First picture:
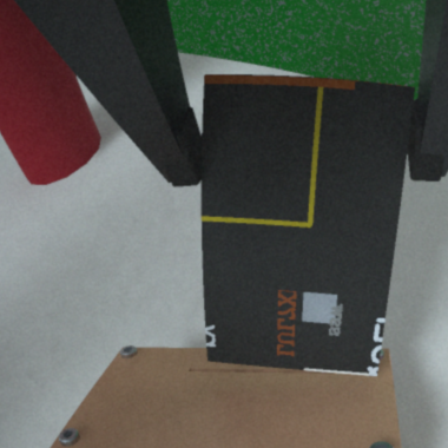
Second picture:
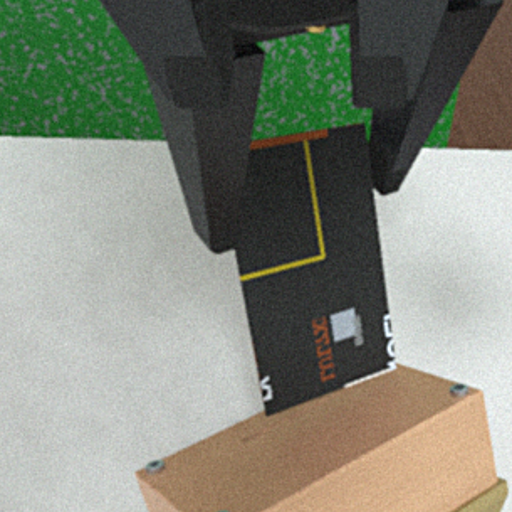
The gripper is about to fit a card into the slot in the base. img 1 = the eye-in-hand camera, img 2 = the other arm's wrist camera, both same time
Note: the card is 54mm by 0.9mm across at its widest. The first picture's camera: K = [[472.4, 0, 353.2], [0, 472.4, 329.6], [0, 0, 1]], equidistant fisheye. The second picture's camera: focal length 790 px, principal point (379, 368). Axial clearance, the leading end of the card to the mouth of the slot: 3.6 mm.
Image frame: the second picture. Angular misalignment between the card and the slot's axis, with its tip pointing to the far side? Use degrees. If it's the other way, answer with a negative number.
-3

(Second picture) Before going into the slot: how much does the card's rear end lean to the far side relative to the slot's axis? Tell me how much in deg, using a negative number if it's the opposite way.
3

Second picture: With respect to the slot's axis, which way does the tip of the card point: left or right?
left
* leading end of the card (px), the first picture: (291, 368)
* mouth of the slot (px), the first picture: (269, 370)
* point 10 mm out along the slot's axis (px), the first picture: (266, 344)
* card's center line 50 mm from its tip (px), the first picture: (298, 211)
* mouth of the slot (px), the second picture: (311, 407)
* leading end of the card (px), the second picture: (334, 391)
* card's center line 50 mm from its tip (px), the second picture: (312, 248)
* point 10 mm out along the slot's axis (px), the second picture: (305, 381)
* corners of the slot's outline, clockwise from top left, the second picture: (242, 439), (371, 376), (374, 377), (245, 441)
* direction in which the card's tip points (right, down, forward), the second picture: [0.13, 0.94, 0.33]
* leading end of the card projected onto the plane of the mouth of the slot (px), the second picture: (336, 400)
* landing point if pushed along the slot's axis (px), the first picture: (292, 378)

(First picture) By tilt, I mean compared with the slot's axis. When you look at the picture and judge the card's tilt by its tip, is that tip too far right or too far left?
The tip is too far left.

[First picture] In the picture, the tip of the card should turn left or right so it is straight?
right
